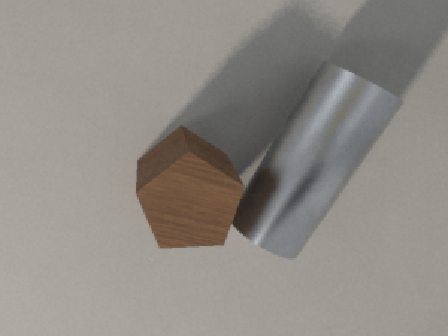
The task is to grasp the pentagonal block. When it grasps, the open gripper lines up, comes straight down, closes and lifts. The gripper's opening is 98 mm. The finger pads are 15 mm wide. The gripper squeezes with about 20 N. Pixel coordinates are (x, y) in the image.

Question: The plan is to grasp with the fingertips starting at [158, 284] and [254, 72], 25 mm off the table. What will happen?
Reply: It's held firmly, and lifts cleanly.
